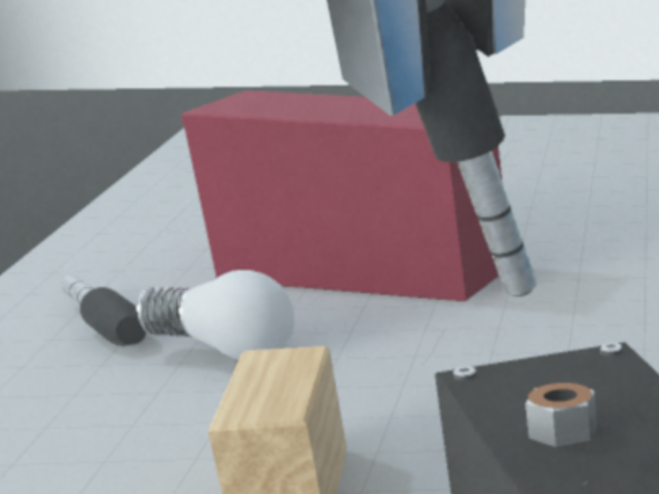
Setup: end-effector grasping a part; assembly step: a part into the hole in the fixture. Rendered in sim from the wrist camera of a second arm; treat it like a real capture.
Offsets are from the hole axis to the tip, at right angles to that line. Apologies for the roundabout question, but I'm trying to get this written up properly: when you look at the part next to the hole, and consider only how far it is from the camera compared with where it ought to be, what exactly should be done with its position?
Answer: Move it closer to the camera
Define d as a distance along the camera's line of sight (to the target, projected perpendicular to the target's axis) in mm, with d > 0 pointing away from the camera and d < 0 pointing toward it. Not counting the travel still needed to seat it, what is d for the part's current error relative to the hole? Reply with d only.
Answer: 4.8
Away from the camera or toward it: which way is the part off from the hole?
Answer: away
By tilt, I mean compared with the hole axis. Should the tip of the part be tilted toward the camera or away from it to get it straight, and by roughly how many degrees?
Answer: Toward the camera, 10°
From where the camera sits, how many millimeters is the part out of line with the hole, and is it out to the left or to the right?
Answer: 5.3 mm, to the left
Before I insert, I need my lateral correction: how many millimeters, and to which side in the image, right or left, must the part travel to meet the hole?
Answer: 5.3 mm, right
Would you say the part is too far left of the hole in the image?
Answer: Yes
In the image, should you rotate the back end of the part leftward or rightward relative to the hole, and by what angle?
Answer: Rightward, 13°
